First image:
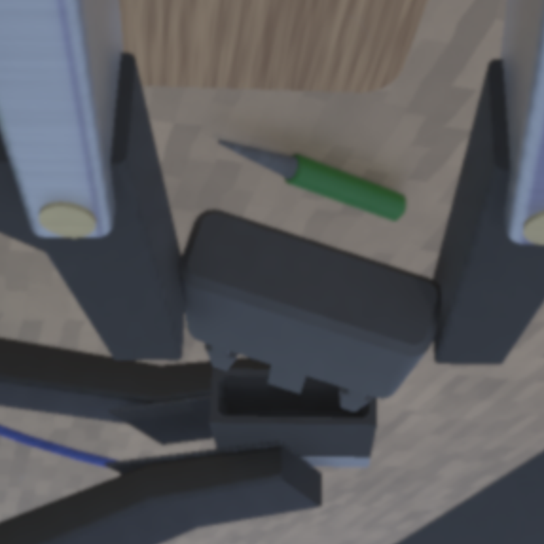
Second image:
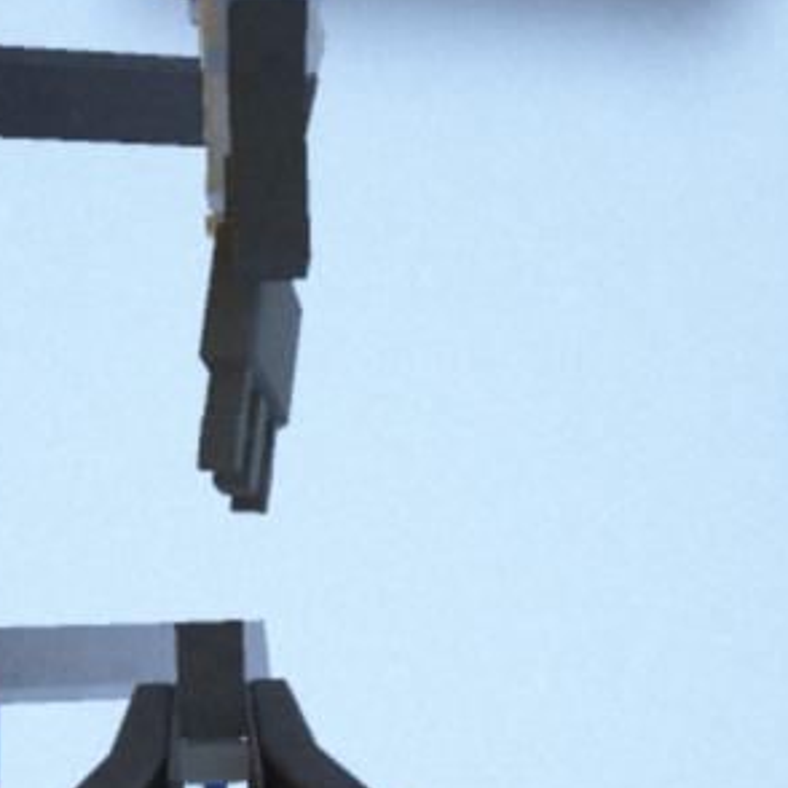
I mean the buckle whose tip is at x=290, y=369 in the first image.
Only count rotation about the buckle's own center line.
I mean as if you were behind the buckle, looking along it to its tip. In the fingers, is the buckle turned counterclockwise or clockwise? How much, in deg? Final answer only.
clockwise, 16°
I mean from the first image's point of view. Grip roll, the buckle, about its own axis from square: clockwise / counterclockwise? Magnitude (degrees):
clockwise, 16°
